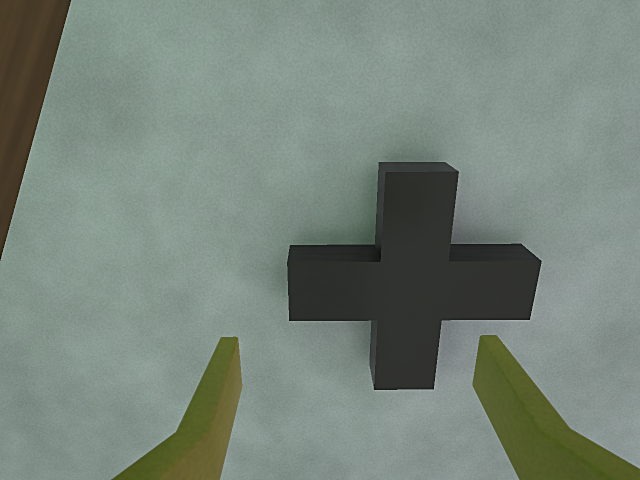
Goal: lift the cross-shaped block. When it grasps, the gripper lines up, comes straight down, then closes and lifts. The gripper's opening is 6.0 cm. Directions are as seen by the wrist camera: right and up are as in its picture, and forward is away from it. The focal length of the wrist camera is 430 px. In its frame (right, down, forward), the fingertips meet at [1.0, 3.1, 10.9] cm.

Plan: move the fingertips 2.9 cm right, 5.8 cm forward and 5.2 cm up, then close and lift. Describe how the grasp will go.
It's held firmly, and lifts cleanly.

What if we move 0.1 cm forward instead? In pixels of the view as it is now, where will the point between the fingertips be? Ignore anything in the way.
[357, 361]

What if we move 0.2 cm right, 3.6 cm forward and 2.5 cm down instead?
[353, 405]

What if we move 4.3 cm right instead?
[525, 362]

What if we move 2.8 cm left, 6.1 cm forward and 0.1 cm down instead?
[275, 320]

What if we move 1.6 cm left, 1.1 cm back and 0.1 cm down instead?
[291, 380]

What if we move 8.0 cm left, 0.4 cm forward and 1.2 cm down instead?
[55, 405]

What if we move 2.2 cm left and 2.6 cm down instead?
[273, 465]
